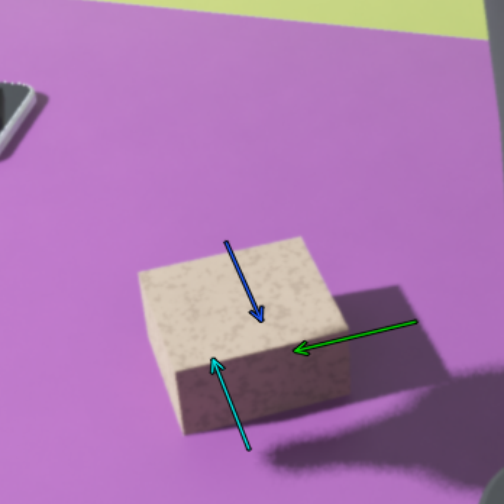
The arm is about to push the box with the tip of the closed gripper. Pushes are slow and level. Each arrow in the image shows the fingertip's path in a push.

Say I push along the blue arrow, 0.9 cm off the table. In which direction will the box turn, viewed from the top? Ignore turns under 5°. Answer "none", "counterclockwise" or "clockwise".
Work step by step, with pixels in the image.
The push goes from (226, 242) to (261, 320).
In the image, it goes mostly down.
The center of mass is at (244, 333). Projected to the push's height, it's at (245, 349).
The push's line passes right of the center of mass.
Pushing down, right of the center of mass, turns it clockwise.
Answer: clockwise
